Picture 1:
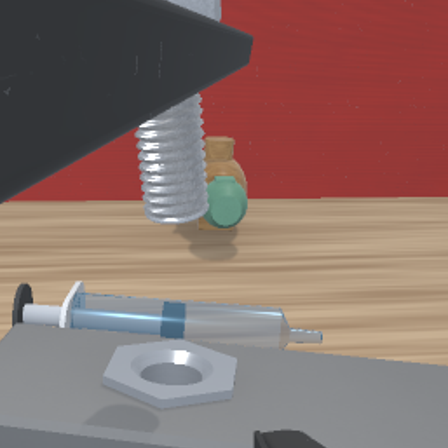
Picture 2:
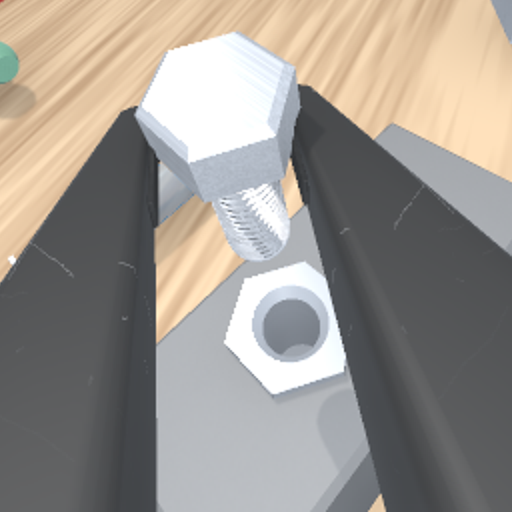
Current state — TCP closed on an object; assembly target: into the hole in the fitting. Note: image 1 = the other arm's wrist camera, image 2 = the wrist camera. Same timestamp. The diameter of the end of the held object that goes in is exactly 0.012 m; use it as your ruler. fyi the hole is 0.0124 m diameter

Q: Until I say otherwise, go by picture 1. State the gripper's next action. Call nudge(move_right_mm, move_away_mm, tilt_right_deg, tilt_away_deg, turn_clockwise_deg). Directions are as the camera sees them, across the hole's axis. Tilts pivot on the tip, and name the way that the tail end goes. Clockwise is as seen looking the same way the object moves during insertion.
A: nudge(0.8, -1.6, 8, 8, 0)
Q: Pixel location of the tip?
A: (176, 212)
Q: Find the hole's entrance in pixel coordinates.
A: (171, 366)
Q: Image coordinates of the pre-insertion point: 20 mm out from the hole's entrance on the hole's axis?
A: (177, 269)
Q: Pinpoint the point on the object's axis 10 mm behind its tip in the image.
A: (171, 158)
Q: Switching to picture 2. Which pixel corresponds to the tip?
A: (258, 230)
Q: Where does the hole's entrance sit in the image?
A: (290, 321)
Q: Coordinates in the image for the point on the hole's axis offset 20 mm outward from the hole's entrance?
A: (276, 265)
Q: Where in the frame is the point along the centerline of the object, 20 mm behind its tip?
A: (241, 173)
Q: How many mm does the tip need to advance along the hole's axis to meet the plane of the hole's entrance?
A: 30.4 mm
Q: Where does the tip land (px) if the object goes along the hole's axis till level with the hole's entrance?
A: (281, 320)
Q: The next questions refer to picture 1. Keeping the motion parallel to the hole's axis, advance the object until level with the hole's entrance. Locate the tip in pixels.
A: (167, 363)
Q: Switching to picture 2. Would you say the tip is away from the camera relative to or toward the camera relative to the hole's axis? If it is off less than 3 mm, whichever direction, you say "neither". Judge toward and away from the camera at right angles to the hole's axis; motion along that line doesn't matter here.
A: neither
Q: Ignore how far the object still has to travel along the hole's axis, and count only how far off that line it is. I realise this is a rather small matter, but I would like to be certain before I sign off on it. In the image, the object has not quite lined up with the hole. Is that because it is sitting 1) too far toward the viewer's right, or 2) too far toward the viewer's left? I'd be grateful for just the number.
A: 2
